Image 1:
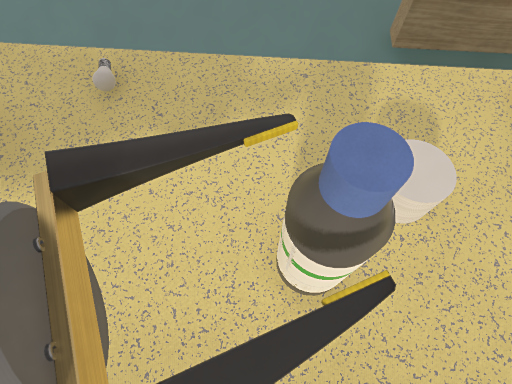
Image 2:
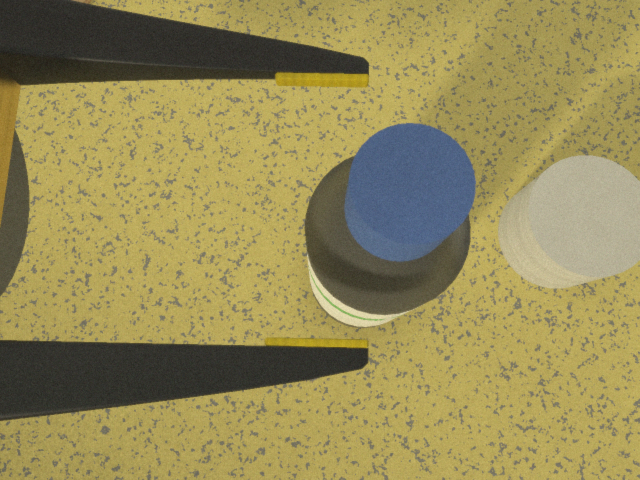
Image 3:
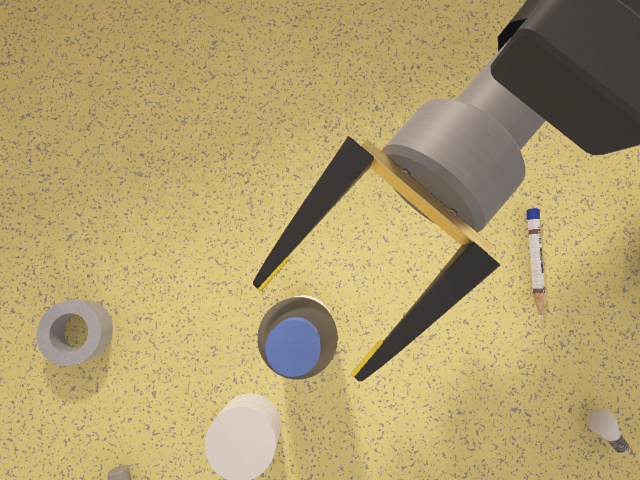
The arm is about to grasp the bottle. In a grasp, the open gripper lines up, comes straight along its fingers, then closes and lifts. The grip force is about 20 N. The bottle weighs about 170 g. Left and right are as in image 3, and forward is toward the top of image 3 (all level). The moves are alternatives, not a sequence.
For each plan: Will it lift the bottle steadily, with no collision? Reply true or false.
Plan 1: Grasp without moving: false
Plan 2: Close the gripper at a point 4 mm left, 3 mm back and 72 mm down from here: true
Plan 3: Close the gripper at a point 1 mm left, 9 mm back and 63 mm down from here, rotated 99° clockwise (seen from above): true
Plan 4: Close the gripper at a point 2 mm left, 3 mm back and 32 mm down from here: true
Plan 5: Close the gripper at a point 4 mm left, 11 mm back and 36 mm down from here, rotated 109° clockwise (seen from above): true
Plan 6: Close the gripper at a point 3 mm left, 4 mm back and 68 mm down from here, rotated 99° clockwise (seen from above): true
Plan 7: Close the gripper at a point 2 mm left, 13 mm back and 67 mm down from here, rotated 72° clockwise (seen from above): true
